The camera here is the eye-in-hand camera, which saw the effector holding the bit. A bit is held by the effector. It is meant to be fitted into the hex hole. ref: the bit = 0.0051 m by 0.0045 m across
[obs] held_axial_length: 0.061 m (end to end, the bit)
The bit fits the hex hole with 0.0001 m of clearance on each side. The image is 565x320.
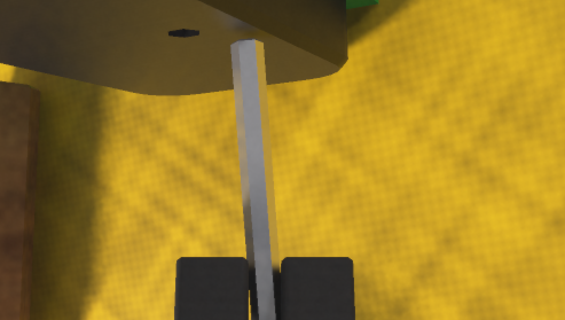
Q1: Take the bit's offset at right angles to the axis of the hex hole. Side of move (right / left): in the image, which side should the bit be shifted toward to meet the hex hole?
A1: Left
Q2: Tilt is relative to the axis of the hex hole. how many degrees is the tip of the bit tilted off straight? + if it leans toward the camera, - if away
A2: -2°
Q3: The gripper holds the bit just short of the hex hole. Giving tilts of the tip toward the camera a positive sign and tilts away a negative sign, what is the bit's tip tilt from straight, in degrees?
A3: -2°
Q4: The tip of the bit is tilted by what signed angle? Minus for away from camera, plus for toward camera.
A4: -2°
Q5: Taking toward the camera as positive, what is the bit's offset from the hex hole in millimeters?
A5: -1.7 mm
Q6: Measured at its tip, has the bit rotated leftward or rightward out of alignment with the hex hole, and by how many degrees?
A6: Leftward, 2°
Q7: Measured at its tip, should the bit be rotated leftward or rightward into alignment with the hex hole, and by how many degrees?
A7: Rightward, 2°
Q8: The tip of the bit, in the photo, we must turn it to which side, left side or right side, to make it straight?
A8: right
